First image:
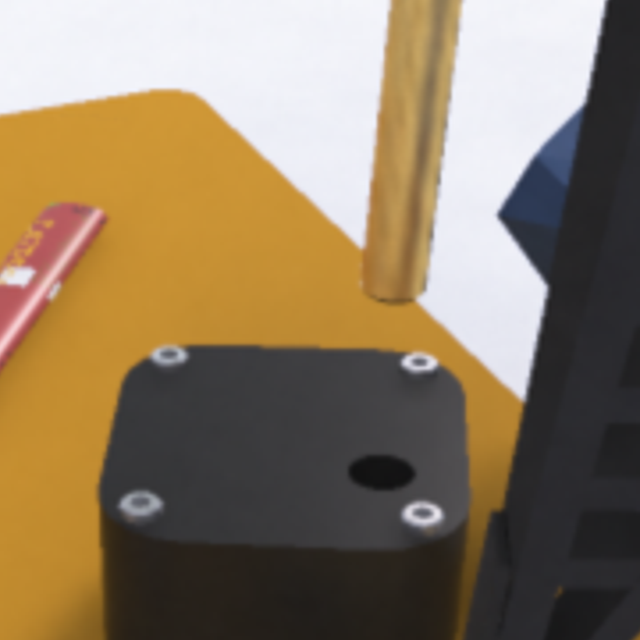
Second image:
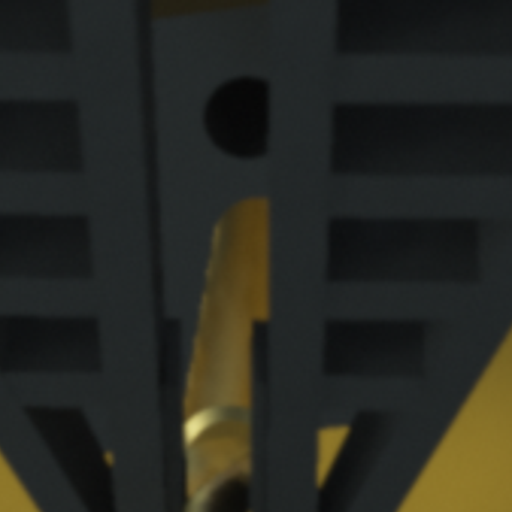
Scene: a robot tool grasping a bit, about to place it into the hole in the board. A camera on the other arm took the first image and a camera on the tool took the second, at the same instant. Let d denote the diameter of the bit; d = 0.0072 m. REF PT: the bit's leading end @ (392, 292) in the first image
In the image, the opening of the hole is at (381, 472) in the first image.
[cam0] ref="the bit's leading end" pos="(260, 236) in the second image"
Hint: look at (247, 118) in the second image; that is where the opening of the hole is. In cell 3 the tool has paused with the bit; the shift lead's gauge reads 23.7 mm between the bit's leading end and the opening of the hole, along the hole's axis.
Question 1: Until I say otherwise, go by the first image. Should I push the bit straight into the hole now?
Not yet. Tilt the bit's back end 3° to the left, pivoting on its leading end. Shift the bit 1.5 mm further from the camera. Then slide it straight in.
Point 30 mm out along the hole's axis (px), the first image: (397, 232)
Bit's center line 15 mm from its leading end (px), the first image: (408, 158)
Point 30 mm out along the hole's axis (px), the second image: (239, 273)
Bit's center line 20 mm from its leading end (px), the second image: (245, 349)
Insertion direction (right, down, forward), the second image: [0.04, -0.53, 0.85]
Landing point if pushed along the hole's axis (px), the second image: (264, 117)
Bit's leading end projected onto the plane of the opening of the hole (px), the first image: (380, 479)
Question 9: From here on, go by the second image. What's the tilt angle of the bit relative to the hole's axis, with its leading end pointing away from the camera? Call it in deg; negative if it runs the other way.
+2
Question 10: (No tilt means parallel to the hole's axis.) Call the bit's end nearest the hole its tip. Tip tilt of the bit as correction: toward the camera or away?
As correction, the tip should be tilted 2° toward the camera.
